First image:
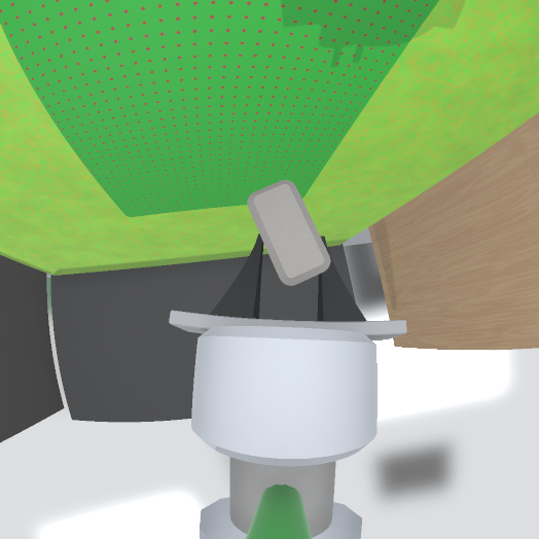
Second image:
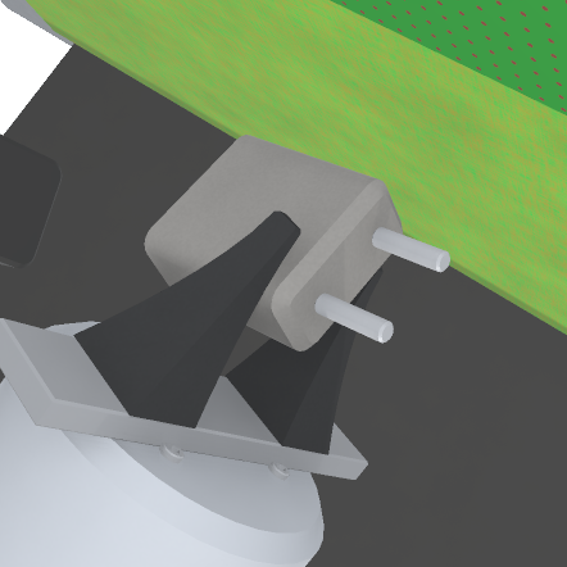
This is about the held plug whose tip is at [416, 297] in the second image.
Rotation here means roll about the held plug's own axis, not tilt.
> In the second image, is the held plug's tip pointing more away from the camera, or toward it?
Toward

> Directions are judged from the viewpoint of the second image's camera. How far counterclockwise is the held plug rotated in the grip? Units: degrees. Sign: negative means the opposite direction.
-26.9

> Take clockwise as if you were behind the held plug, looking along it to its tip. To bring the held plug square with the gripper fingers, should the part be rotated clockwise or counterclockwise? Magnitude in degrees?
26.9° clockwise

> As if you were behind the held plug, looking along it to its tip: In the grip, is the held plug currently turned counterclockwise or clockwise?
Counterclockwise
